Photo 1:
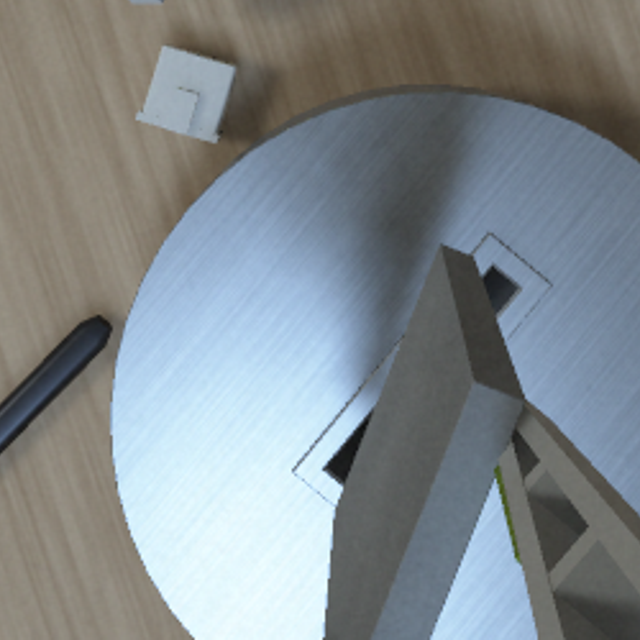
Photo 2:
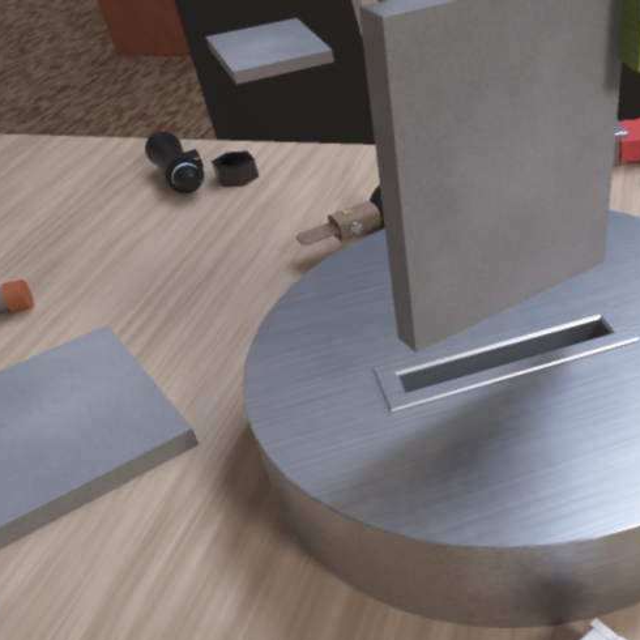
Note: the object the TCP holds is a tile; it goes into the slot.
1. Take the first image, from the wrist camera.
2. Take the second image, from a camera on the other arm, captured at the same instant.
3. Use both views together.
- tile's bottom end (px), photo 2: (507, 298)
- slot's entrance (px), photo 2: (506, 352)
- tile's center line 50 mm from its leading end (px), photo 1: (412, 527)
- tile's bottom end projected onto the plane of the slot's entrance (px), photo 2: (512, 374)
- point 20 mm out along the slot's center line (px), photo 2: (502, 286)

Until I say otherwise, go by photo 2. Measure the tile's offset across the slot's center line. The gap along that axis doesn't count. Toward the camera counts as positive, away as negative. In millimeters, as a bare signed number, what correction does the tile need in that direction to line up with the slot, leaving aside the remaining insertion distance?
-8.9

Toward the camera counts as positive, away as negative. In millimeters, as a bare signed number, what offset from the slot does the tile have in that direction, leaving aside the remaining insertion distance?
8.9
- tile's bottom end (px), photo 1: (403, 383)
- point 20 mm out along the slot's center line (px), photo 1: (431, 415)
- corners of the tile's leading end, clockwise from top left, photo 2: (397, 338), (584, 251), (604, 262), (416, 353)

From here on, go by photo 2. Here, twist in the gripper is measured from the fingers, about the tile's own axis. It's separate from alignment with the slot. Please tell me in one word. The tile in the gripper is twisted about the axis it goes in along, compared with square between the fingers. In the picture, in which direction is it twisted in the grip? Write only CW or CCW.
CCW
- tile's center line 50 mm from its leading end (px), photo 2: (506, 73)

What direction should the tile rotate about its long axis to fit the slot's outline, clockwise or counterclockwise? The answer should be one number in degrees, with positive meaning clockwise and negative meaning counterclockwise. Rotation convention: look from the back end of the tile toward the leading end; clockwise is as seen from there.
19

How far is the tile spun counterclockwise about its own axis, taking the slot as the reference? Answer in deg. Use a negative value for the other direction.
19
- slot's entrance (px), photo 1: (423, 378)

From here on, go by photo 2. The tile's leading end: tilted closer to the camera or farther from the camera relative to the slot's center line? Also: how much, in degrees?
closer, 1 degree
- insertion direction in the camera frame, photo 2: [0.05, 0.74, 0.67]
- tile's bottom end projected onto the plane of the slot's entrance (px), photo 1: (397, 345)

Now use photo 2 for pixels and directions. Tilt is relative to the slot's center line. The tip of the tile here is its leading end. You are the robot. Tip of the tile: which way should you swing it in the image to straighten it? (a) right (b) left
a

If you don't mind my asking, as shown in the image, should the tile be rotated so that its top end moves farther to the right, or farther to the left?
Its top end should move 3° farther to the left.
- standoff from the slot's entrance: 22.7 mm
